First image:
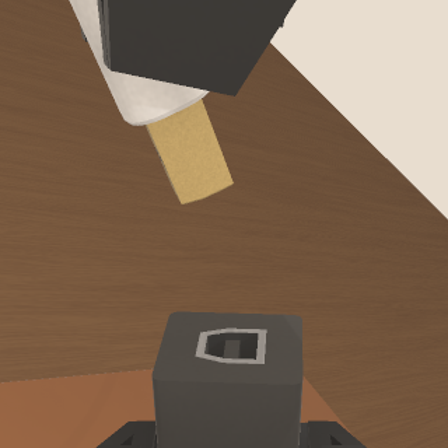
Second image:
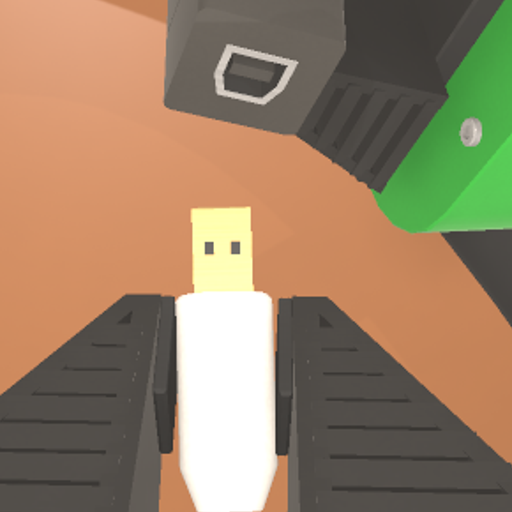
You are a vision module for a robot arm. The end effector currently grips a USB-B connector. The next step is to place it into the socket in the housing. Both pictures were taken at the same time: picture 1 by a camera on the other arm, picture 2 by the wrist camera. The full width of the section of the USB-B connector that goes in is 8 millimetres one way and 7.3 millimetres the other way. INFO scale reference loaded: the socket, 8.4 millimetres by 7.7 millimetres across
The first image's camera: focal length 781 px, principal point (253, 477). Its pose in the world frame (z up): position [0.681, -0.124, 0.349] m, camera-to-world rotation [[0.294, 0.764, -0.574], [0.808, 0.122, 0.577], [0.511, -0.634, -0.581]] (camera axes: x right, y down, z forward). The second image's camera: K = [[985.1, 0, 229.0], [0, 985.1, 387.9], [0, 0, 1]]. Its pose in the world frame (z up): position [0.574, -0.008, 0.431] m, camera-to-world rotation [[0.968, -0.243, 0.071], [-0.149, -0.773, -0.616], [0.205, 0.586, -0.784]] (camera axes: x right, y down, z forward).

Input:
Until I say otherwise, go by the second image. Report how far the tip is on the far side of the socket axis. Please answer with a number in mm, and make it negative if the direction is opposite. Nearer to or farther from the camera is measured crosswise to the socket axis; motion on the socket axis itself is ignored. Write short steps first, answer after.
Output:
The second image: tip at (220, 213), socket at (251, 76)
The first image: tip at (202, 186), socket at (231, 345)
Let g be the gap along the axis, d the offset away from the second image's camera, and s the offset to the right in the second image
s ≈ -4.3 mm
In the second image it looks 18.1 mm out along the axis: 0.74 g + 0.68 d + 0.01 s = 18.1
In the first image it looks -3.8 mm across the axis (right is positive): -0.97 d + 0.25 s = -3.8
Solving: g = 21.9 mm, d = 2.8 mm
So: +2.8
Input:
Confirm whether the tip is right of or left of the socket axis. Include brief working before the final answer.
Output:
Tip at (220, 213), socket at (251, 76)
Gap along the axis ≈ 22.1 mm
Pushed straight in, it lands at (222, 90)
Its miss has a component of 29.2 px left
Scale that way ≈ 6.75 px/mm
Offset = 29.2 / 6.75 = 4.3 mm
So: Left
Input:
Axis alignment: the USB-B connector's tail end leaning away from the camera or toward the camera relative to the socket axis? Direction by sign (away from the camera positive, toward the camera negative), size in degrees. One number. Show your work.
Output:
If it were straight, the USB-B connector would be seen about 55° from end-on
It's seen about 76° from end-on
Its tail end leans 76 - 55 = 21° away from the camera, so its tip points toward the camera
So: +21
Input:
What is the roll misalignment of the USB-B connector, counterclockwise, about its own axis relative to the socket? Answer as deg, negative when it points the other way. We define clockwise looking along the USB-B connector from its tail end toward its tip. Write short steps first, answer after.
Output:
Across its tip, its midline runs from (192, 214) to (249, 212)
Matched to the socket, that would run from (193, 211) to (247, 214)
So it's rolled about 18° counterclockwise
So: +18
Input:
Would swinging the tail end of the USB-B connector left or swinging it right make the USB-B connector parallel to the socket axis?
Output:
Left
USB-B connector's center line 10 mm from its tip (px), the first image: (172, 114)
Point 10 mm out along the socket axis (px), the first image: (231, 281)
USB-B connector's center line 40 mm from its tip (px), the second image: (229, 500)
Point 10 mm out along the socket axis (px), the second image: (251, 131)
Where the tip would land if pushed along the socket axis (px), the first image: (206, 334)
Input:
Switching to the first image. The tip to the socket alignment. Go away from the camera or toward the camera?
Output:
Toward
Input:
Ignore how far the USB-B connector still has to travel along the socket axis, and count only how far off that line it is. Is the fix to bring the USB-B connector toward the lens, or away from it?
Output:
Toward the lens, 3.5 mm.
